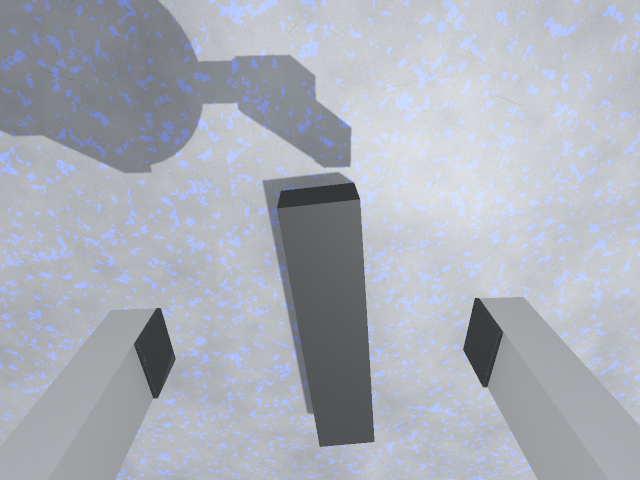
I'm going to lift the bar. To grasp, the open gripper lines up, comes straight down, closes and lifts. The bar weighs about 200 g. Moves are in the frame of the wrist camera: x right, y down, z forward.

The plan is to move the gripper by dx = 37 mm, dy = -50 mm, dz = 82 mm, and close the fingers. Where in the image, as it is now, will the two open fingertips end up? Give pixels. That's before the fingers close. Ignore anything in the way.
(306, 198) and (470, 193)

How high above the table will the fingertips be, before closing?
16 mm

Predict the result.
A finger hits the bar on the way in.

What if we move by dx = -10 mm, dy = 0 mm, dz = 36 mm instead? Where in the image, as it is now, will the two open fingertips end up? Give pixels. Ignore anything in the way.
(183, 309) and (403, 302)

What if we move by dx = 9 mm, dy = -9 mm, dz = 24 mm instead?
(224, 292) and (465, 284)

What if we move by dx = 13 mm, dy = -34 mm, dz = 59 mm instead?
(252, 225) and (441, 220)
